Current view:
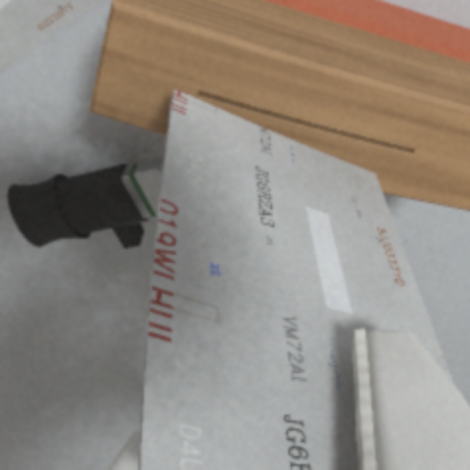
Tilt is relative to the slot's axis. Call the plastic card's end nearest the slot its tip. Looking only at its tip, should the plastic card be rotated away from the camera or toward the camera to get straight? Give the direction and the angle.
Away from the camera, 4°
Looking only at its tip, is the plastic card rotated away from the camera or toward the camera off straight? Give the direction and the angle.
Toward the camera, 4°
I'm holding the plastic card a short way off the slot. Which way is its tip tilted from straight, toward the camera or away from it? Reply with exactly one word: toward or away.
toward
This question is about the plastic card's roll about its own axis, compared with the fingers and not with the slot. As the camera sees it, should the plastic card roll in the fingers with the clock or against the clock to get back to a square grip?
against the clock
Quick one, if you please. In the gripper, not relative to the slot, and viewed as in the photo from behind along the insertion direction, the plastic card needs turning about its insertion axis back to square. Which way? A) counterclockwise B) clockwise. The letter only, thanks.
A
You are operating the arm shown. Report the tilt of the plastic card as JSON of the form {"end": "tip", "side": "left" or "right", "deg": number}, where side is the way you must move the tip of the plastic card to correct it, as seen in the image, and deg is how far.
{"end": "tip", "side": "right", "deg": 5}
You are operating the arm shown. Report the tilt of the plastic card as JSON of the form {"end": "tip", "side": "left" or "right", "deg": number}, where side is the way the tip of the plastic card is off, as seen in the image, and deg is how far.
{"end": "tip", "side": "left", "deg": 5}
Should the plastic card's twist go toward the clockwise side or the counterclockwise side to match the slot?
counterclockwise
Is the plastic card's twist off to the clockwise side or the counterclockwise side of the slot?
clockwise
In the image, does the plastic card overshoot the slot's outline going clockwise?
Yes.
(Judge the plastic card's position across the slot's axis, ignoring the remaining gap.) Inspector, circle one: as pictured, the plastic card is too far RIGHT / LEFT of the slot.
Left
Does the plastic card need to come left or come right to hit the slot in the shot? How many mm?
Right, 6.9 mm
